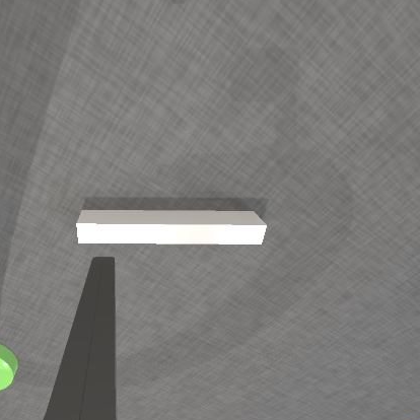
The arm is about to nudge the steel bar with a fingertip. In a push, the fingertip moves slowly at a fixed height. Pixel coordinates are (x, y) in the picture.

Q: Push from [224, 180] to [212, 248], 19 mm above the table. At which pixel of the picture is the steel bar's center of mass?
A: [168, 226]

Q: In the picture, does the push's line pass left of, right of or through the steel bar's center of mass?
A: Right of it

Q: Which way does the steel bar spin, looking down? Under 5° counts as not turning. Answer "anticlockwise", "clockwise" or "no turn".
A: clockwise
